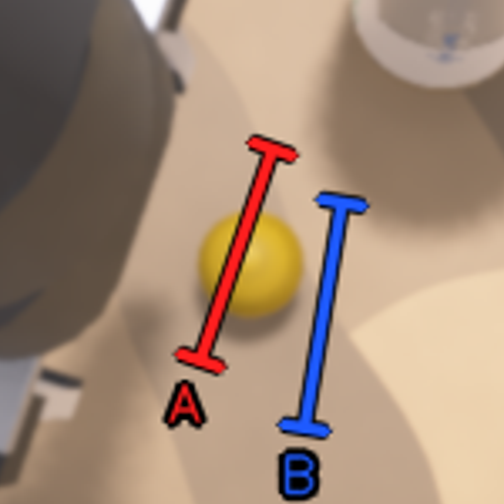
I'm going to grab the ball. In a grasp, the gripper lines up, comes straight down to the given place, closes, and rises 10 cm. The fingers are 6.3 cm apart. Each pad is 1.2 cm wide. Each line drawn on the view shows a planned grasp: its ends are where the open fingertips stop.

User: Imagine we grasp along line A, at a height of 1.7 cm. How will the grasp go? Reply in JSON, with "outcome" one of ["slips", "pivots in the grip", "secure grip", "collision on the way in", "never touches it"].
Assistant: {"outcome": "secure grip"}
